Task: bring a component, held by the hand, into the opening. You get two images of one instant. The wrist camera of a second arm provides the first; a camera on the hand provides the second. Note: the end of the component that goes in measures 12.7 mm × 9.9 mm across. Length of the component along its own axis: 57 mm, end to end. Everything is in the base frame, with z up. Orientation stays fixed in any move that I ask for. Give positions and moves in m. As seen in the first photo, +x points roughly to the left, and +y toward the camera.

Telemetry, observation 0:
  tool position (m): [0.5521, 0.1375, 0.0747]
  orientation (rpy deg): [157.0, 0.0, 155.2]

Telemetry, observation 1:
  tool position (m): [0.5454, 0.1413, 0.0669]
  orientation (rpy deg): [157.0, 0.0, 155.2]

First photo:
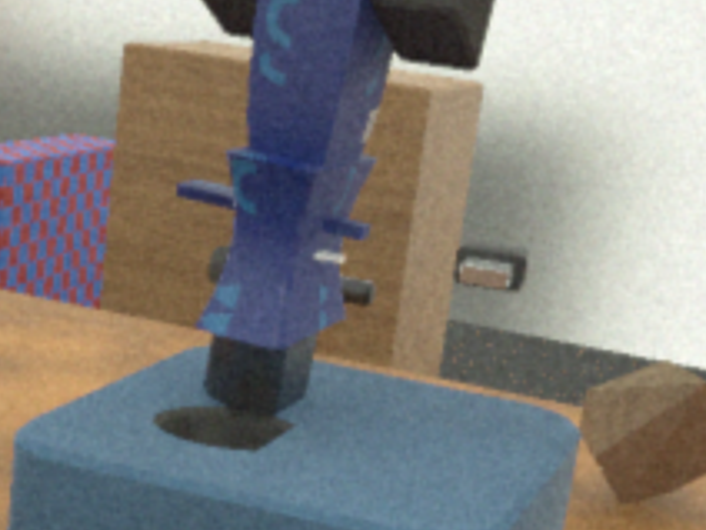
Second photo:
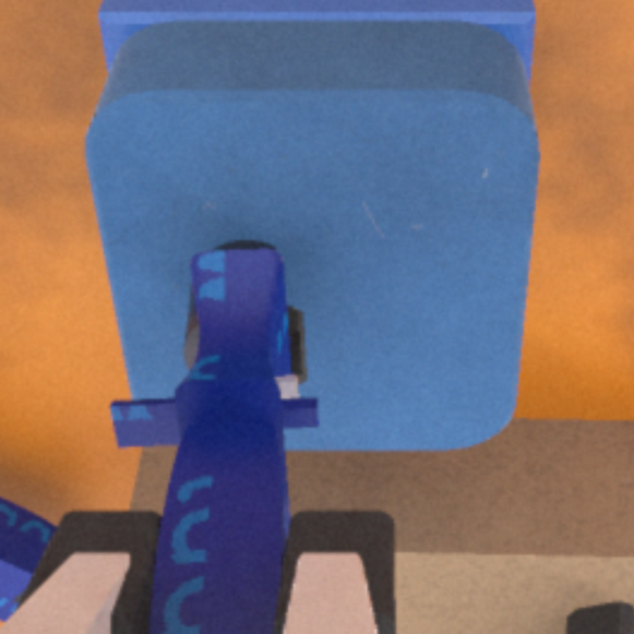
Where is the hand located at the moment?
[0.5454, 0.1413, 0.0669]
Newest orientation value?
[157.0, 0.0, 155.2]
